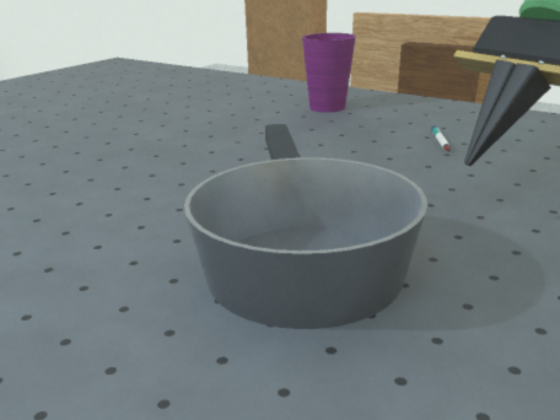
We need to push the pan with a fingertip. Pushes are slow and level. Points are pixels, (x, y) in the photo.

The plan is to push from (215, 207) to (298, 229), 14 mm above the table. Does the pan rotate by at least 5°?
Yes
